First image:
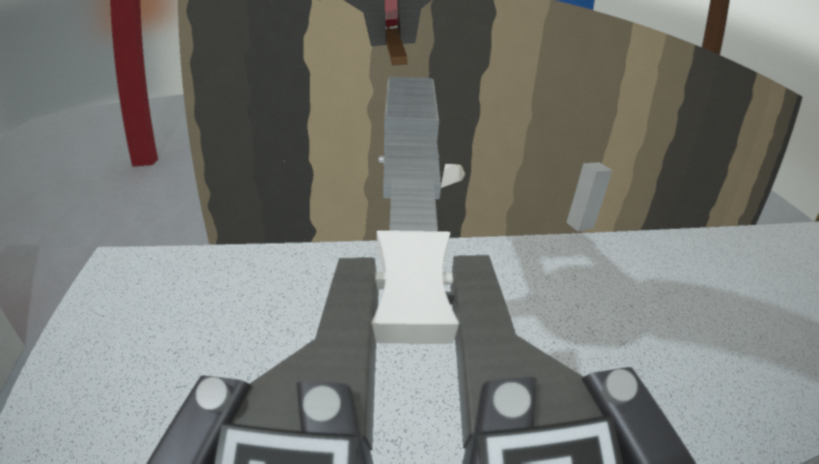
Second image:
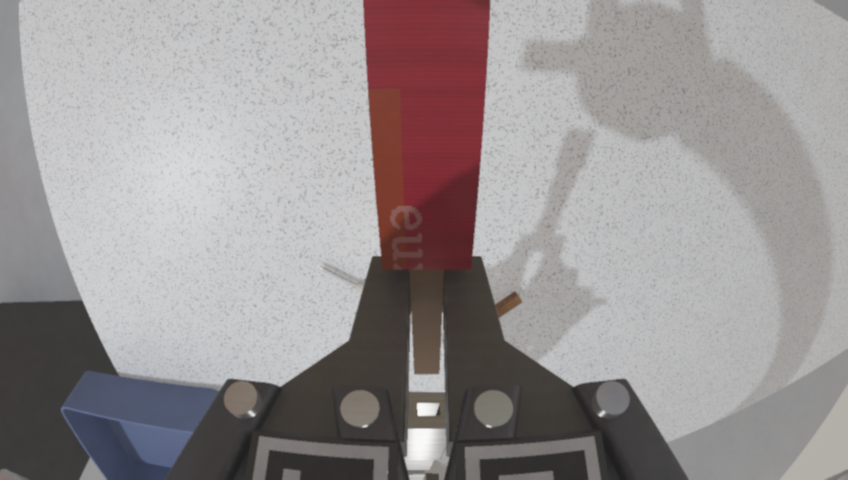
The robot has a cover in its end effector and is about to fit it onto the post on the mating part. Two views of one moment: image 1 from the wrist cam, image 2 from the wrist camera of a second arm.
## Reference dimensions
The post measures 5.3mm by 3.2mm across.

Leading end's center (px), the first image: x=410, y=93
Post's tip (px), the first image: x=399, y=61
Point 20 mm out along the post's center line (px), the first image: x=407, y=87
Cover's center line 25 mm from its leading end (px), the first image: x=410, y=140
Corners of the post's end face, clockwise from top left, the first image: x=394, y=60, x=405, y=59, x=405, y=63, x=394, y=64
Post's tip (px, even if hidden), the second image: x=426, y=370
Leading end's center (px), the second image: x=428, y=409
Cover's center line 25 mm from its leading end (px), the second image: x=418, y=445
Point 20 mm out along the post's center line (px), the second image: x=426, y=412
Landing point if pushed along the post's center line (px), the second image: x=429, y=364
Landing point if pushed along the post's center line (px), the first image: x=401, y=65
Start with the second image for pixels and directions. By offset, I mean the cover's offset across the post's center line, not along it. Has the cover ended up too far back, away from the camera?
Yes
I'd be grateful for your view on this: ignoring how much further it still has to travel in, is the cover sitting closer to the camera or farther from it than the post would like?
farther
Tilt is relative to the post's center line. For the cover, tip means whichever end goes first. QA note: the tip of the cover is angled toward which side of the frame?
Right
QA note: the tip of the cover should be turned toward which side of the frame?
Left
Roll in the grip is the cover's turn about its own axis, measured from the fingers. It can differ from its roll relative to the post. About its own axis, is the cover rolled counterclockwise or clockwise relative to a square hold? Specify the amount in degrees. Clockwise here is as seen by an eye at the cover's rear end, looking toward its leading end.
3° clockwise
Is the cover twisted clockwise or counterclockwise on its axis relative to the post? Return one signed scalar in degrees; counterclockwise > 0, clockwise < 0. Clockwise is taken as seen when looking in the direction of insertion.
-3
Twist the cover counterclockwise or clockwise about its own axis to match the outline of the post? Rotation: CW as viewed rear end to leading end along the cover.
Counterclockwise
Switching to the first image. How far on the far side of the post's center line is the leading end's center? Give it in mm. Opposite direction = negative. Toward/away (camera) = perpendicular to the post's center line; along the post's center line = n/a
1.6
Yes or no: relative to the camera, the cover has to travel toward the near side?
Yes
